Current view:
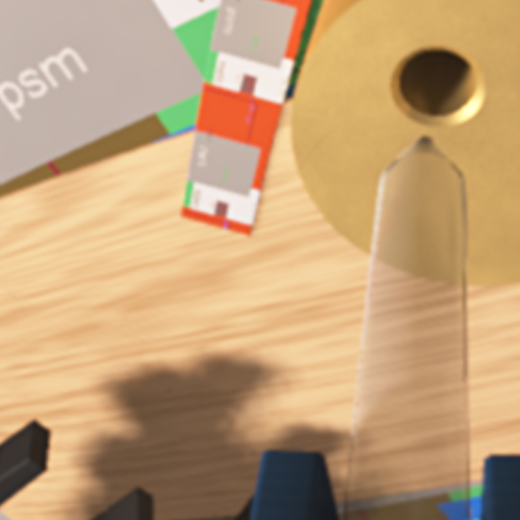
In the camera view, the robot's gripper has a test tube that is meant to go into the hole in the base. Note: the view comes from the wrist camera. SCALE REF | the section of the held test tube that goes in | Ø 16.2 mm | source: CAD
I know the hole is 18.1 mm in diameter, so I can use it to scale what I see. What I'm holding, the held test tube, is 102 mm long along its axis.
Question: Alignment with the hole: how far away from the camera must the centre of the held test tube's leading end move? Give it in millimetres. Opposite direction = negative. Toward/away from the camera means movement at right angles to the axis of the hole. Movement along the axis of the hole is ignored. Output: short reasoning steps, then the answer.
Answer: Tip at (425, 144), hole at (437, 87)
Gap along the axis ≈ 25.0 mm
Pushed straight in, it lands at (428, 81)
Its miss has a component of 5.4 px towards the camera
Scale that way ≈ 3.79 px/mm
Offset = 5.4 / 3.79 = 1.4 mm
Answer: +1.4
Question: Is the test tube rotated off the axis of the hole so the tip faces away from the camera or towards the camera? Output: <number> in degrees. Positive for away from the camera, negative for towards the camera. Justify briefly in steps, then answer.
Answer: If it were straight, the test tube would be seen about 35° from end-on
It's seen about 35° from end-on
Its rear end leans 35 - 35 = 0°
Answer: 0
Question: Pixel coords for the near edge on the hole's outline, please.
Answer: (439, 52)
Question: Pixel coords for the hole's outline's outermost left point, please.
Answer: (398, 85)
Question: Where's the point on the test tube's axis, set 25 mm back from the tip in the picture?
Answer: (420, 224)
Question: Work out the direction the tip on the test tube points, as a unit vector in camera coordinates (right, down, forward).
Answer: [0.00, -0.60, 0.80]
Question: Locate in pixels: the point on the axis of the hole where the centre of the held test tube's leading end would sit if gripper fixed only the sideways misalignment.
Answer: (435, 150)
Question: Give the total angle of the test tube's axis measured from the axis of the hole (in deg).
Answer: 0
